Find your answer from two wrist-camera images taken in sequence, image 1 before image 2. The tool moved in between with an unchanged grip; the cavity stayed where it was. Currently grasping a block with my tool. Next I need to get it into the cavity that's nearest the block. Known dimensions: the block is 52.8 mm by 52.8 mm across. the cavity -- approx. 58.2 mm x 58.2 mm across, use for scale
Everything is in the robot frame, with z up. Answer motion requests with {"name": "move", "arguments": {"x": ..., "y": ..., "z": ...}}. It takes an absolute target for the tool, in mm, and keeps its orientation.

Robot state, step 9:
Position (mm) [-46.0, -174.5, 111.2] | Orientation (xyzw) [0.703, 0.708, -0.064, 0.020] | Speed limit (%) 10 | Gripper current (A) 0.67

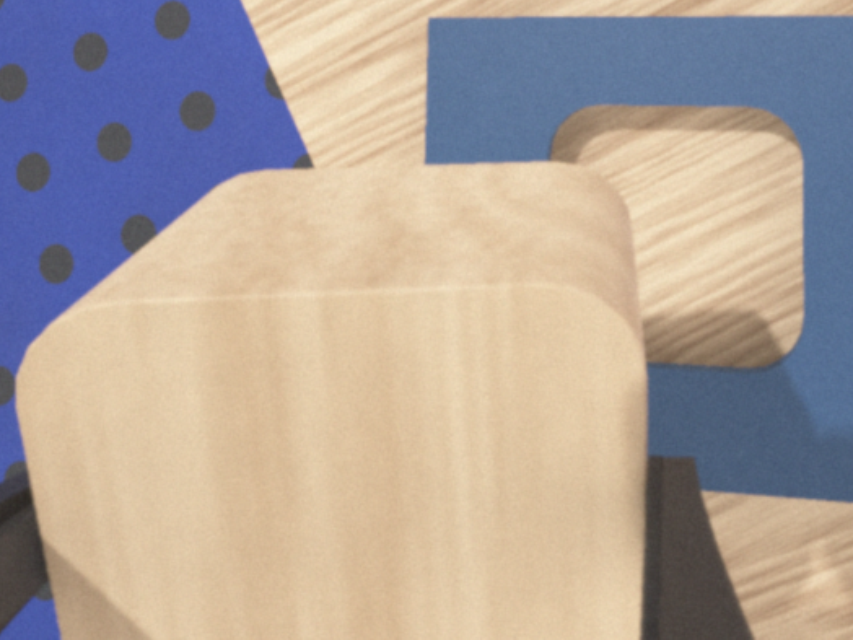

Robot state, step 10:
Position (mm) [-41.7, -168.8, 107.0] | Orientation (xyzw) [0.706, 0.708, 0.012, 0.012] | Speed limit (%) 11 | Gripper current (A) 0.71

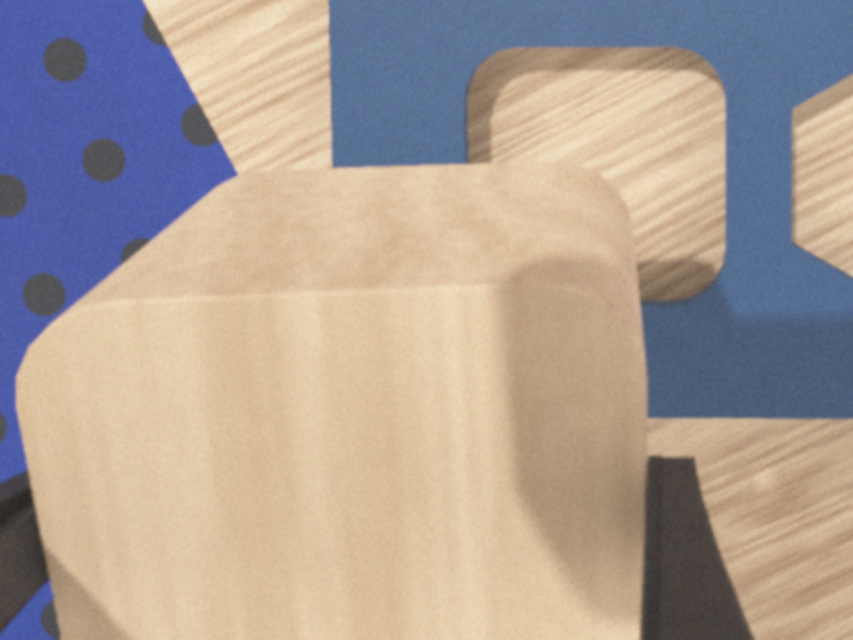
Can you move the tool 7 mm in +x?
{"name": "move", "arguments": {"x": -34.7, "y": -168.8, "z": 107.0}}
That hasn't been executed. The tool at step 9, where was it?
[-46.0, -174.5, 111.2]
